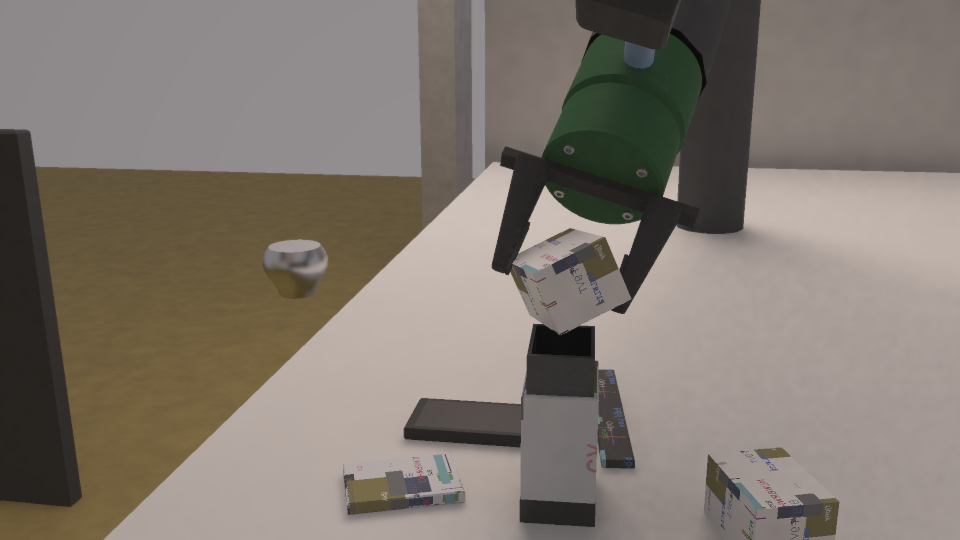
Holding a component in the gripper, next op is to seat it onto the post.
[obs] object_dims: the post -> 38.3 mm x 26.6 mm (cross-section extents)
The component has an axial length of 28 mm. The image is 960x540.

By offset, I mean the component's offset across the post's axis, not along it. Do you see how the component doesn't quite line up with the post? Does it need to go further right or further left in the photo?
It needs to go further left.

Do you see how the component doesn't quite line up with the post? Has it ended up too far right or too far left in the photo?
It's ended up too far right.

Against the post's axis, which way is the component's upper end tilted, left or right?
left

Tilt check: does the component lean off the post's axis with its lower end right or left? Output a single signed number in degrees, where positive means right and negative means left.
24

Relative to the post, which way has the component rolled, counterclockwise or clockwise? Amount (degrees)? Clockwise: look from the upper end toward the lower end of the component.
21° counterclockwise

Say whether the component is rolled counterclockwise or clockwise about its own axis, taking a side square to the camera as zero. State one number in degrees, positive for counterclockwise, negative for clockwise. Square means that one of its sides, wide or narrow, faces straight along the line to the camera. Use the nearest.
13

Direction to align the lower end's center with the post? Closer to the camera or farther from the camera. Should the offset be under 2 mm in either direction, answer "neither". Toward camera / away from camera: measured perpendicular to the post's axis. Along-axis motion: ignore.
closer

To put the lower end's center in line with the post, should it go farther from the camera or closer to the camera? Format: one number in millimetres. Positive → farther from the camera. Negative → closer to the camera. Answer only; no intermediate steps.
-13.1

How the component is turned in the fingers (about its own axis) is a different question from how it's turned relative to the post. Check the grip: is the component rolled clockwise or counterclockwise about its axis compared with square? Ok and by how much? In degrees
30° counterclockwise
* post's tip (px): (562, 340)
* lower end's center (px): (578, 307)
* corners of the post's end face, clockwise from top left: (533, 323), (595, 326), (595, 358), (526, 355)
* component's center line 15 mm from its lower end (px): (564, 276)
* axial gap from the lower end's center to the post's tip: 9.8 mm
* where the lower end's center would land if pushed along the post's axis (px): (577, 329)
